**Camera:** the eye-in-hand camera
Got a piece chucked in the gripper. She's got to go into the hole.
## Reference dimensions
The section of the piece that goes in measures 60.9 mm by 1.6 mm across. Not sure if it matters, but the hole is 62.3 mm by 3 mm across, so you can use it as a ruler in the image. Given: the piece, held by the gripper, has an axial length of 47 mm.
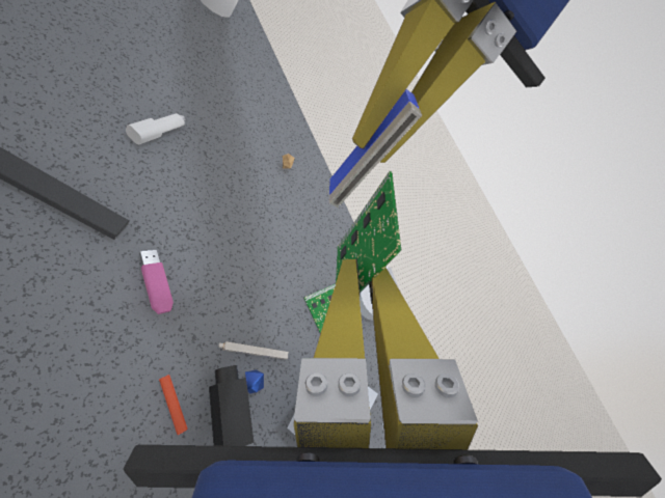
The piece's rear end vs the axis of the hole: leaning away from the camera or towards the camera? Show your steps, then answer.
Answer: Leading end at (361, 213)
30 mm back along its center line: (361, 258)
If it were straight, that would be at (364, 255)
The difference has a component of 2.5 px away from the camera
At about 1.4 px/mm, that's 2.5 / 1.4 = 1.8 mm
Its rear end leans asin(1.8 / 30) = 3° that way, so its leading end points towards the camera
Final answer: Away
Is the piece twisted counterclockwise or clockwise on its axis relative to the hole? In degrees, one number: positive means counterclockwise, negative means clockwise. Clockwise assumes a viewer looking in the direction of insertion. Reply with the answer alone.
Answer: 12
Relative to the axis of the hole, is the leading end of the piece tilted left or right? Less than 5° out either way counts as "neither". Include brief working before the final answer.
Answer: Leading end at (361, 213)
30 mm back along its center line: (361, 258)
If it were straight, that would be at (364, 255)
The difference has a component of 2.5 px left
At about 2.14 px/mm, that's 2.5 / 2.14 = 1.2 mm
Its rear end leans asin(1.2 / 30) = 2° that way, so its leading end points right
Final answer: neither
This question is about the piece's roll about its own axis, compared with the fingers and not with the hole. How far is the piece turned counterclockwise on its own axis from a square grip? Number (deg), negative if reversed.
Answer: -24
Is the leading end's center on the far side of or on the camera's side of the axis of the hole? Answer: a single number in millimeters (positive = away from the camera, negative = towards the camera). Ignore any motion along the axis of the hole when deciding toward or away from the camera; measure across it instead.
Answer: 21.0
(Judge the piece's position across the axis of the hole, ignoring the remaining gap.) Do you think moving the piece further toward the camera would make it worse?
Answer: No
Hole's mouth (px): (369, 164)
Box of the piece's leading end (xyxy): [338, 171, 391, 245]
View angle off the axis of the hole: 32°
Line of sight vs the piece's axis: 44°
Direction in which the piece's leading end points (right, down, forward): [0.05, -0.78, 0.63]
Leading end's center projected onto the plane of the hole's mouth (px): (360, 198)
